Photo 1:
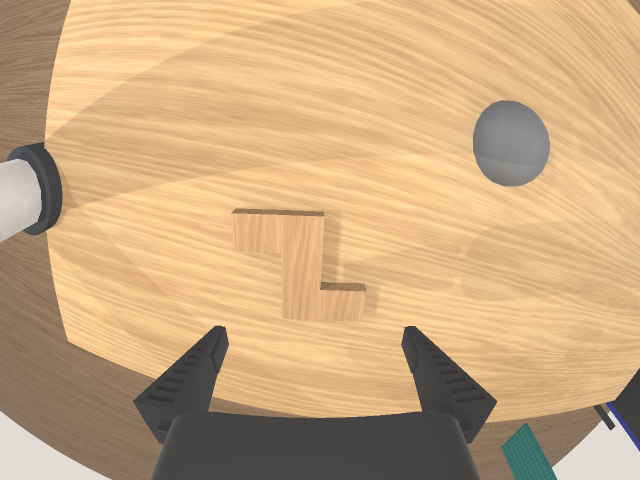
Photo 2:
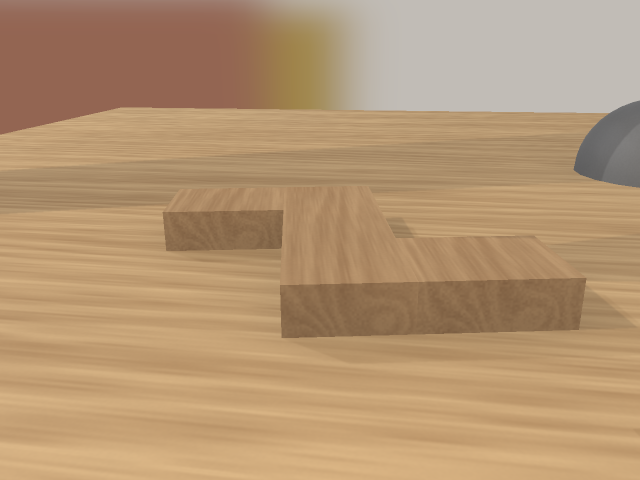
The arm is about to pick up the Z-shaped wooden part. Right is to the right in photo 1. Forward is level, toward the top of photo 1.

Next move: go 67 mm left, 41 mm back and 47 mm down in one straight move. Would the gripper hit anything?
No
